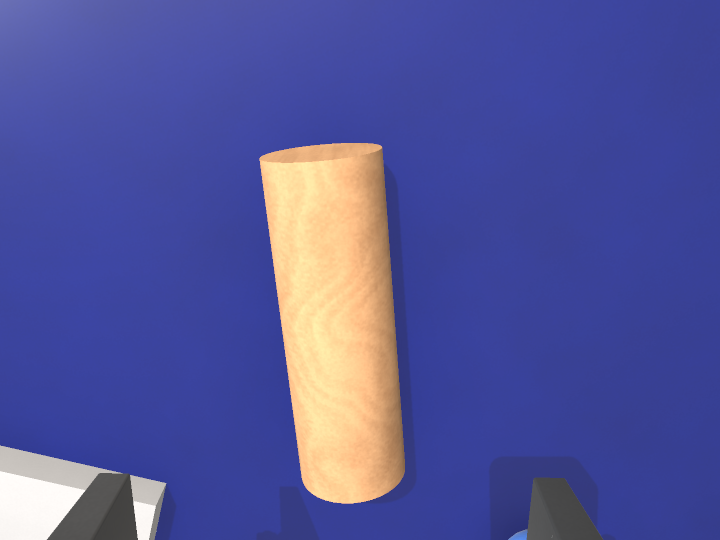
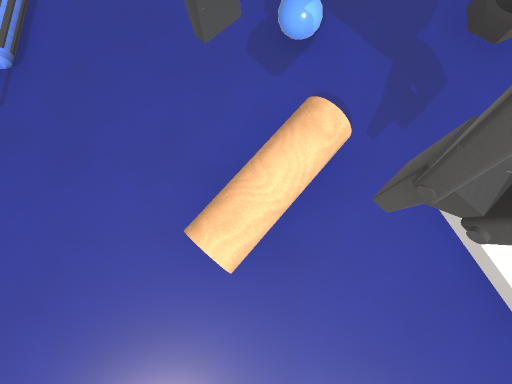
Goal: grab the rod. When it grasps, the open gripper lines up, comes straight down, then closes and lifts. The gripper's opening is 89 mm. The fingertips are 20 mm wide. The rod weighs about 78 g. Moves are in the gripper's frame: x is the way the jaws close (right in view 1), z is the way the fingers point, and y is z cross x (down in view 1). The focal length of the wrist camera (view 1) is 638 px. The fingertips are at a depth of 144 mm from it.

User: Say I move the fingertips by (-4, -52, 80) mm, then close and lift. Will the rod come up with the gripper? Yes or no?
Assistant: Yes
